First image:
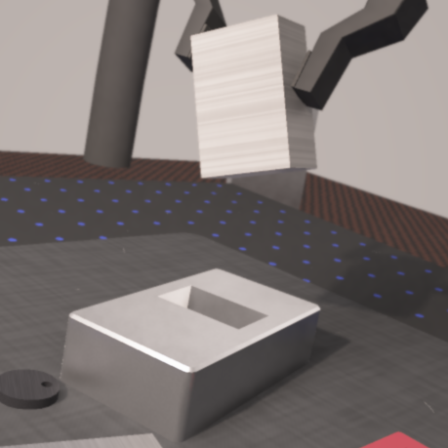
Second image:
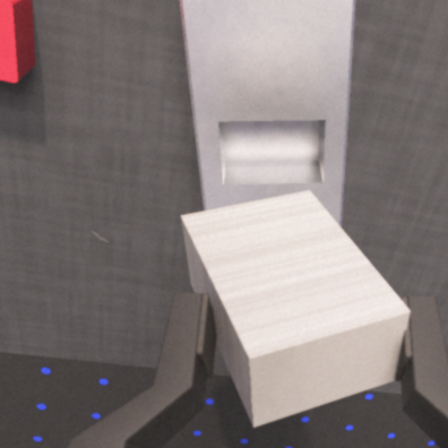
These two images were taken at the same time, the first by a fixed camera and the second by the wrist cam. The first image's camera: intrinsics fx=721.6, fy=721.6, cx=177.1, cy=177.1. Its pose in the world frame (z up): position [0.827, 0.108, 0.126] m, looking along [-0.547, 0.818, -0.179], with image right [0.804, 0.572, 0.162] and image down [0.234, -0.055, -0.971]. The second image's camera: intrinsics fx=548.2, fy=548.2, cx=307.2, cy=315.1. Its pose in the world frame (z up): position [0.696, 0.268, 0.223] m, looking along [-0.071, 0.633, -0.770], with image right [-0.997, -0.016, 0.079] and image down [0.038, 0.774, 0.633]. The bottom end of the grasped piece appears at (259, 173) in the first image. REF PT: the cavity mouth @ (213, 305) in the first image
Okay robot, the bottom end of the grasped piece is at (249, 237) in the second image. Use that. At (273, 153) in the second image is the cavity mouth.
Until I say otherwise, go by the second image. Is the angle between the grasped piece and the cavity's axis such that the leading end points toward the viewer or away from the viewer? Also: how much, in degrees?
4 deg toward

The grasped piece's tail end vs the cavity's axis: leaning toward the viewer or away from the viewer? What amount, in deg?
4 deg away

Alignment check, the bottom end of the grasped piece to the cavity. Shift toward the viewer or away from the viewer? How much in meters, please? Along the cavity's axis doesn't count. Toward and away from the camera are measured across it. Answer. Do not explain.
0.0015 m toward

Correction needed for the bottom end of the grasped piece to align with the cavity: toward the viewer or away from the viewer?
Toward

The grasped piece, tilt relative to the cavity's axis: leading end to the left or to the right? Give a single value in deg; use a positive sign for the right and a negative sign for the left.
-19

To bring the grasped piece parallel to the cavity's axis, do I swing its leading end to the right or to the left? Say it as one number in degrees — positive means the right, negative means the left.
19

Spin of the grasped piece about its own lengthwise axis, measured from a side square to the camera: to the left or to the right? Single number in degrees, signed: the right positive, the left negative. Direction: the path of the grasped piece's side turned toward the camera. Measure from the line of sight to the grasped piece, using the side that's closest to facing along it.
23

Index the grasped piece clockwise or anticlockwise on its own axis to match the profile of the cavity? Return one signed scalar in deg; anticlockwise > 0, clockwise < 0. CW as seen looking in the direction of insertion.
0
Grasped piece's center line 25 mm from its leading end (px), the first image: (253, 108)
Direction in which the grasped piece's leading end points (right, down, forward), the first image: [0.07, 1.00, -0.06]
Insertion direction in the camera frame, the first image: [-0.16, 0.97, 0.18]
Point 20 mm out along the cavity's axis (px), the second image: (274, 176)
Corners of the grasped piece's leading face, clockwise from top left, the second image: (180, 215), (309, 190), (307, 255), (190, 283)
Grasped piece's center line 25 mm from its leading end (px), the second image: (280, 288)
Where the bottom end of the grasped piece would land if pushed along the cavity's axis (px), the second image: (249, 157)
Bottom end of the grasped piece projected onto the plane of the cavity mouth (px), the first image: (233, 312)
